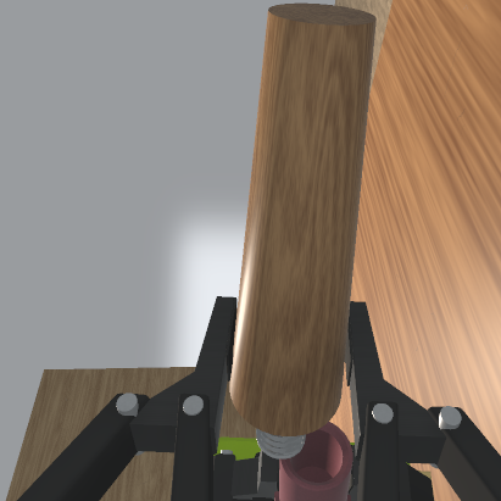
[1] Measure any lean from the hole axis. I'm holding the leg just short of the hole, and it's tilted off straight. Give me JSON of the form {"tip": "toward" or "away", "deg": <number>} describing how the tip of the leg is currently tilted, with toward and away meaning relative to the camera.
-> {"tip": "toward", "deg": 4}
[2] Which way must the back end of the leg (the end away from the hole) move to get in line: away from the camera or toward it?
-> Toward it
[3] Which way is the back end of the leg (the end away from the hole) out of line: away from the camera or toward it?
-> Away from the camera
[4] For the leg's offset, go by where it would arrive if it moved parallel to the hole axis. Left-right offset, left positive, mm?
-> 11.4 mm
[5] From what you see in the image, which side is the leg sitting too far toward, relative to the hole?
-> The left
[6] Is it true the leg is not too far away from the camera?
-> No
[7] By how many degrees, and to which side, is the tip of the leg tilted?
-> 3° to the left
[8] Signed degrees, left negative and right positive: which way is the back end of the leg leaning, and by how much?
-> +3°
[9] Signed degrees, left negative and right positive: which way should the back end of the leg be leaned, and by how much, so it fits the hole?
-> -3°
